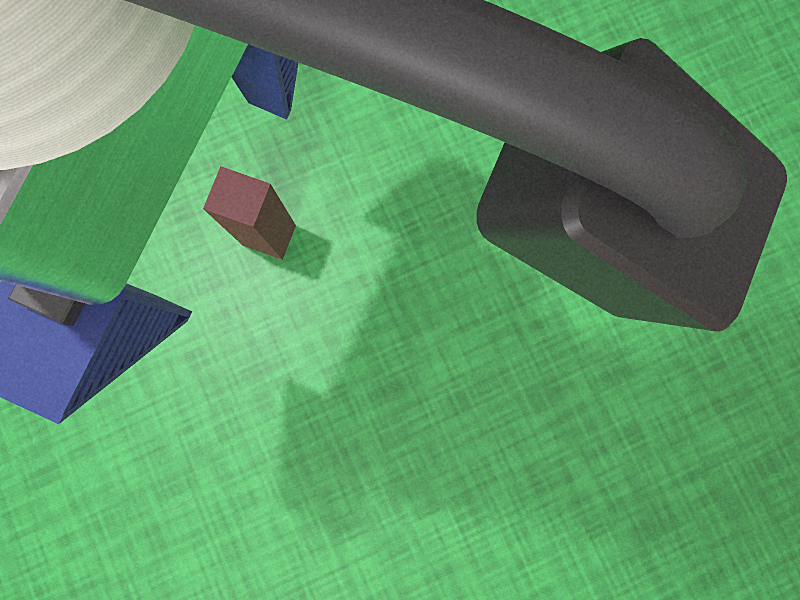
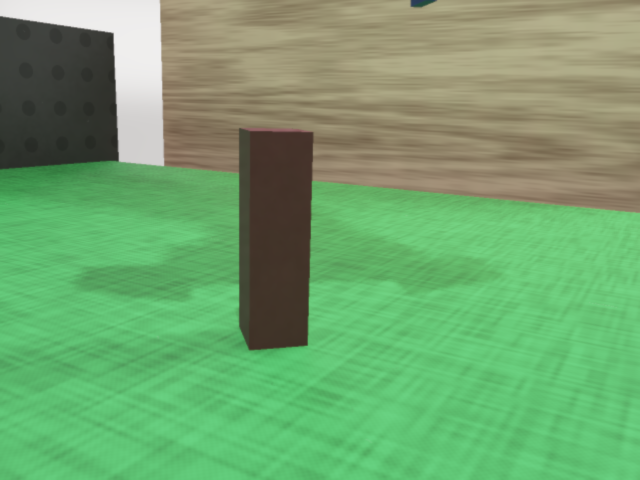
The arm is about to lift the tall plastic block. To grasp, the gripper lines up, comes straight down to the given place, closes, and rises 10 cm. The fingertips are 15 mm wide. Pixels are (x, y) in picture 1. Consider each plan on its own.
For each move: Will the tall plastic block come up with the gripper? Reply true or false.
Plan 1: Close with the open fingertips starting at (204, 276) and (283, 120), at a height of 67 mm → true
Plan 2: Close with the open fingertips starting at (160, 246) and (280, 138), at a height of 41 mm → false
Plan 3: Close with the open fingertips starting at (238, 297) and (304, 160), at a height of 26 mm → true
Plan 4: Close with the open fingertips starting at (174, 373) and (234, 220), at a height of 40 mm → false
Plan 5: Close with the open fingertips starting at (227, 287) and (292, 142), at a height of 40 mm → true
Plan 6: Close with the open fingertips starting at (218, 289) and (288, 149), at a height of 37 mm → true
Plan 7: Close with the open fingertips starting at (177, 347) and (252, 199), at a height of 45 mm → false
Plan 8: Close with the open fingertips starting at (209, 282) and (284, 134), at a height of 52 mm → true
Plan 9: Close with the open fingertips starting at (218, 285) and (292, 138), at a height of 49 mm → true
